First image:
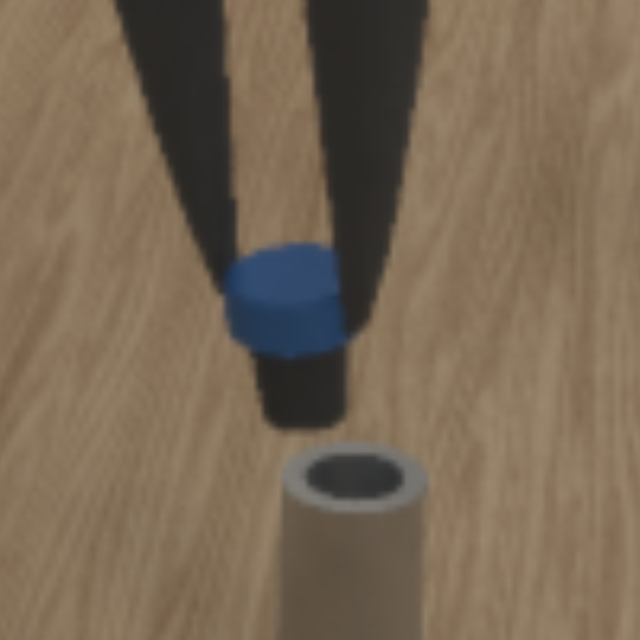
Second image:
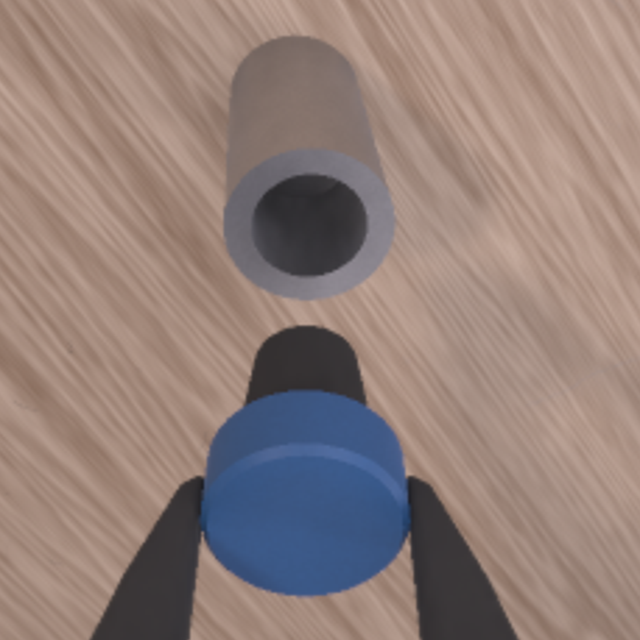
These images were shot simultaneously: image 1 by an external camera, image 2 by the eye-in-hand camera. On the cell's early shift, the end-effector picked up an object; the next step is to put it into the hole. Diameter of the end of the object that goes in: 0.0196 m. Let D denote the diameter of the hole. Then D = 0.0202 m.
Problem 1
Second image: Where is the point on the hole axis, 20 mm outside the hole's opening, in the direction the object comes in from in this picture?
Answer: [317, 291]
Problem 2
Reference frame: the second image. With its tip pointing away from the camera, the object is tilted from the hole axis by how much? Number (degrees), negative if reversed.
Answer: -4
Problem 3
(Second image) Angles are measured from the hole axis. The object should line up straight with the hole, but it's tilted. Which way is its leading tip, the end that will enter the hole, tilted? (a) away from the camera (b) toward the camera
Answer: b
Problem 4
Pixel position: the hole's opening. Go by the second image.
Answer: [309, 226]
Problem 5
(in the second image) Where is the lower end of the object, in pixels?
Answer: [306, 367]
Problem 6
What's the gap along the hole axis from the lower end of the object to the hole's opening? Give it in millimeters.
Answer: 20 mm
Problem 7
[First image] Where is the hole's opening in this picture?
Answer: [354, 476]
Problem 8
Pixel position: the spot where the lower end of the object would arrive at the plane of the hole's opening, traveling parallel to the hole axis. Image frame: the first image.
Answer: [304, 500]
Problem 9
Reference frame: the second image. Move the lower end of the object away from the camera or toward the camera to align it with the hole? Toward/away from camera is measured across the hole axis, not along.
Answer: toward
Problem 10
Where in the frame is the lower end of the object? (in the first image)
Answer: [305, 412]
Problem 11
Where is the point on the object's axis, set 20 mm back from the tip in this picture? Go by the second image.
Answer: [305, 465]
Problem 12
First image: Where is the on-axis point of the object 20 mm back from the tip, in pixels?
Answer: [297, 322]
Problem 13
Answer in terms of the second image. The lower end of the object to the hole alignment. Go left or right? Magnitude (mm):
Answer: 3 mm right
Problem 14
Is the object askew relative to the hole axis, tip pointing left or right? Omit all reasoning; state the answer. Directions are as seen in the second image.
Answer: right
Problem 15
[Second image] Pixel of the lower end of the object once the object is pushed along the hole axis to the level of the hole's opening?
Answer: [300, 297]
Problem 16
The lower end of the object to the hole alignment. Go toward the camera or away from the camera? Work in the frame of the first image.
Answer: away
